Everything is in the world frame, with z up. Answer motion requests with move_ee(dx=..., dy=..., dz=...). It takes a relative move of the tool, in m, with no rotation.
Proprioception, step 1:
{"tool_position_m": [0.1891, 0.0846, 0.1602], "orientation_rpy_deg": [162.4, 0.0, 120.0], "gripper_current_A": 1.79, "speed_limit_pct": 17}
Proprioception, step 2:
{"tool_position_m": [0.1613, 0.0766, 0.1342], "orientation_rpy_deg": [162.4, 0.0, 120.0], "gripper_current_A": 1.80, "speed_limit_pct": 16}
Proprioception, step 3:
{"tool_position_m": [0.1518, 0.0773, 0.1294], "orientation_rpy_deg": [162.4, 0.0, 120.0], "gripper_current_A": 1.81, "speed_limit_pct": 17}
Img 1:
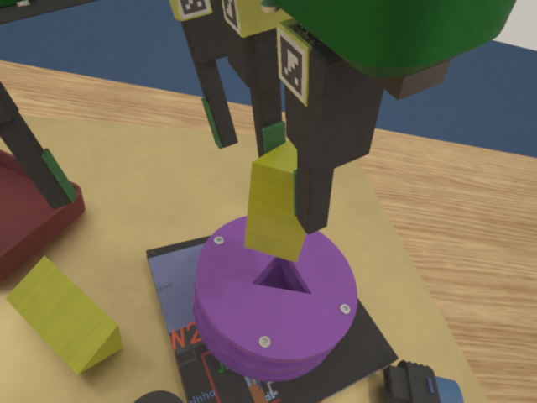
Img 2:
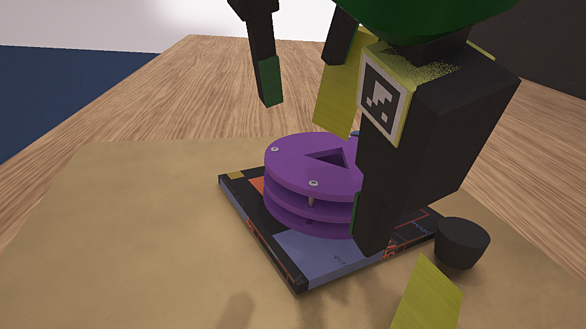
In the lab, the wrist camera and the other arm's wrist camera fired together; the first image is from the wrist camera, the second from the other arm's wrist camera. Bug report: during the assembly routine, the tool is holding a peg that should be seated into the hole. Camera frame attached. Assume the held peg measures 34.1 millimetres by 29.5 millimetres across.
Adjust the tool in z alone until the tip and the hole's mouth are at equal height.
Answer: move_ee(dx=0.0000, dy=0.0000, dz=-0.0310)
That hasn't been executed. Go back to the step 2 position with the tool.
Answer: move_ee(dx=0.0095, dy=-0.0007, dz=0.0048)
